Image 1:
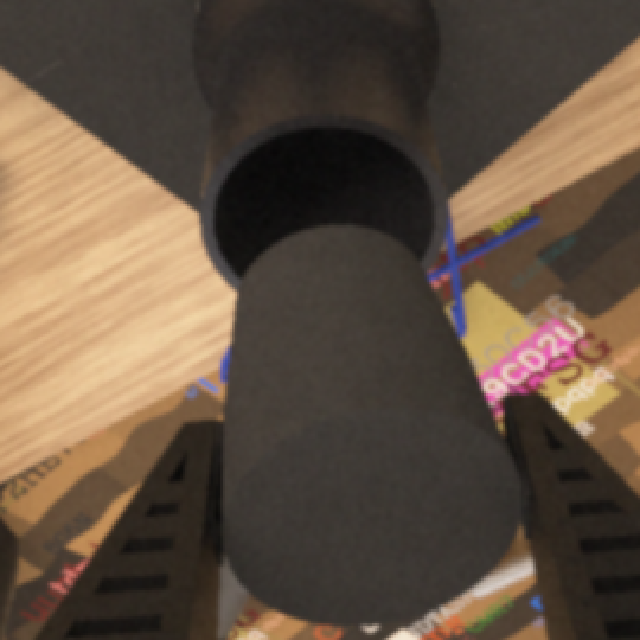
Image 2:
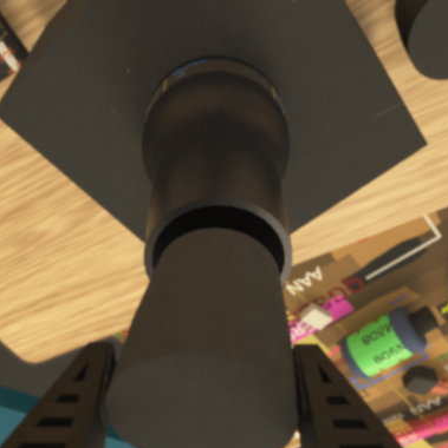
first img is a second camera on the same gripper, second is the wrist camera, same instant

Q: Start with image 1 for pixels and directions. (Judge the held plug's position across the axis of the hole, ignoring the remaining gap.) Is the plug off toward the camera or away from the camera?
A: away from the camera
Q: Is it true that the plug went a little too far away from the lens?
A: Yes
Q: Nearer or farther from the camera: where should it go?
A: nearer
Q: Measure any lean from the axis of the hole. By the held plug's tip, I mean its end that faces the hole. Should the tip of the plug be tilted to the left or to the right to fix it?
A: The tip should be tilted to the right.
